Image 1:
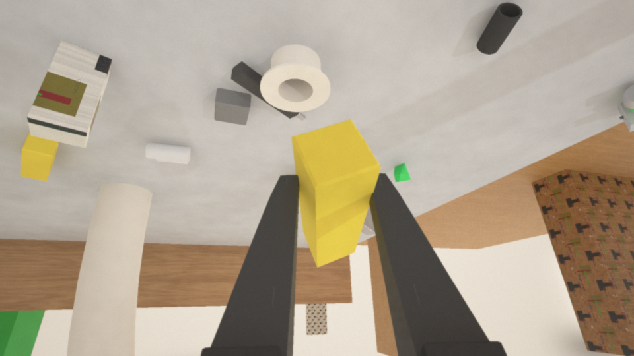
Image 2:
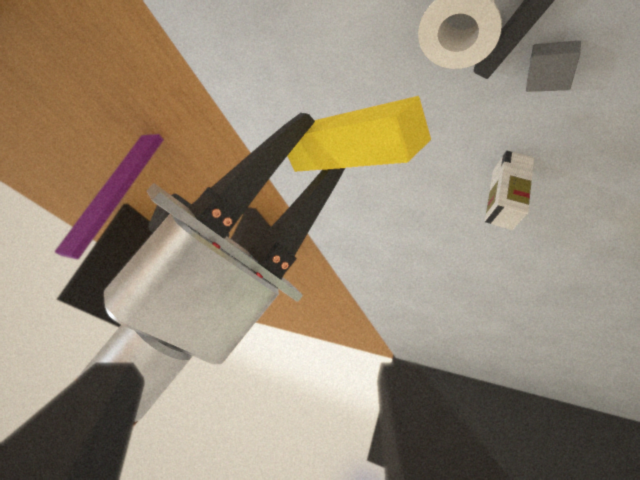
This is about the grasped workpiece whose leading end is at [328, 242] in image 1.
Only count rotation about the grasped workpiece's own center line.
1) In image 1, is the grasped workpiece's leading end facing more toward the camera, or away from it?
away
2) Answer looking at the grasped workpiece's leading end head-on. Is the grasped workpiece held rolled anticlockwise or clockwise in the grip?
clockwise
